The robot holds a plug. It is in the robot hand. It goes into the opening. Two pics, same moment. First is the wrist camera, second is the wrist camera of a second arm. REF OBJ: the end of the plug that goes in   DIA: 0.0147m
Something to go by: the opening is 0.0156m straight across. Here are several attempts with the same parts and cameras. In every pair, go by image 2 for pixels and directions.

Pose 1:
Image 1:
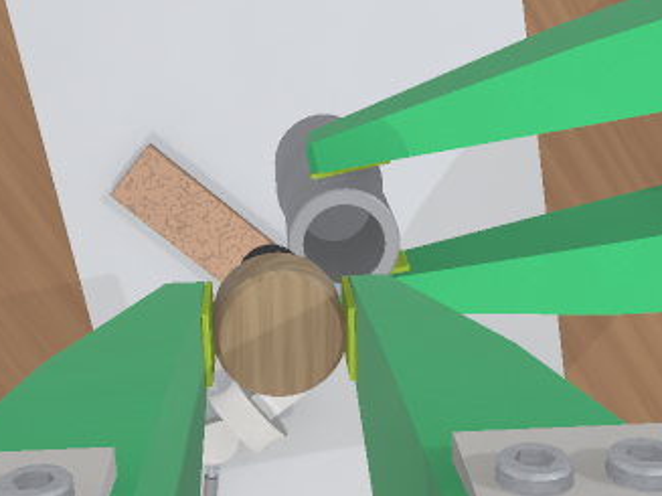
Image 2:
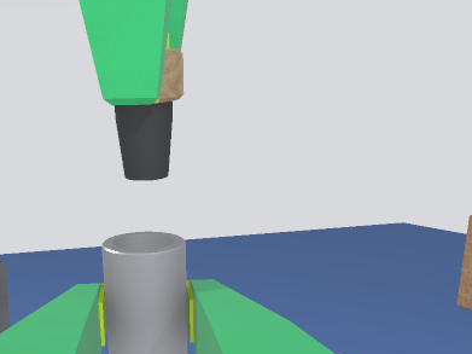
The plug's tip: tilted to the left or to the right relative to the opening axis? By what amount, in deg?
0°
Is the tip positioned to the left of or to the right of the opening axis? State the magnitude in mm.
right, 1.4 mm
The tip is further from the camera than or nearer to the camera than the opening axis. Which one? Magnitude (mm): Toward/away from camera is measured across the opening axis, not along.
further, 14.1 mm
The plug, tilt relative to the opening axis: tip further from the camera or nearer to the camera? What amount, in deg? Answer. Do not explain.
further, 2°

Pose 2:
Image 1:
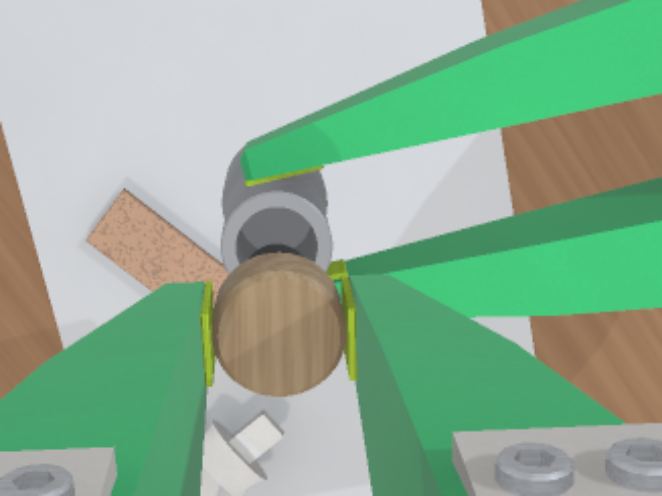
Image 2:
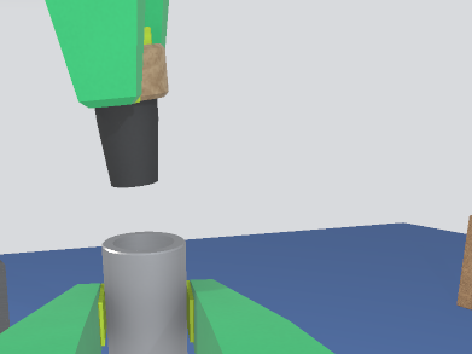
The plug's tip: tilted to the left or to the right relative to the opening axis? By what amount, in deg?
right, 4°
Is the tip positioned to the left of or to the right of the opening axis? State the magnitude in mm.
left, 1.6 mm
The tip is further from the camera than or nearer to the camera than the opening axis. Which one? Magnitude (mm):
further, 0.6 mm
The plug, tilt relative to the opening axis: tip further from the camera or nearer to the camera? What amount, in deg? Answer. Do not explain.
nearer, 1°

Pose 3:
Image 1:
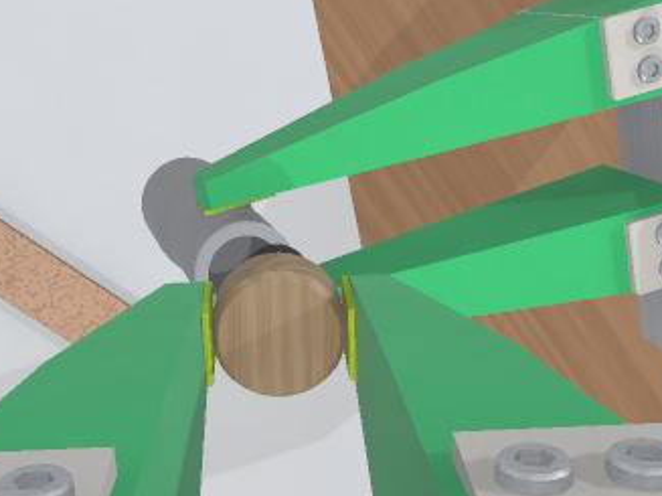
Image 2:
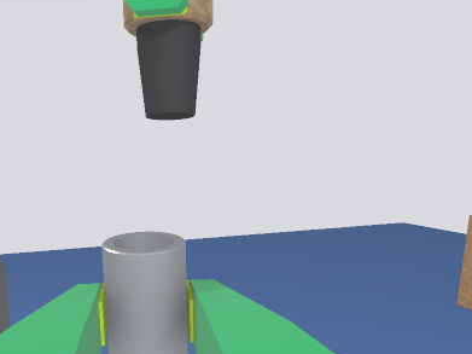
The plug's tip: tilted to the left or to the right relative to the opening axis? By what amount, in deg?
0°
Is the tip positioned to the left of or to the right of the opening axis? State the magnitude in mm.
right, 7.5 mm
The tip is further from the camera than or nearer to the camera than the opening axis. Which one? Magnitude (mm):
nearer, 0.7 mm
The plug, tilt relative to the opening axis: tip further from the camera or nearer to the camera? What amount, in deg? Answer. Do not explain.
nearer, 13°
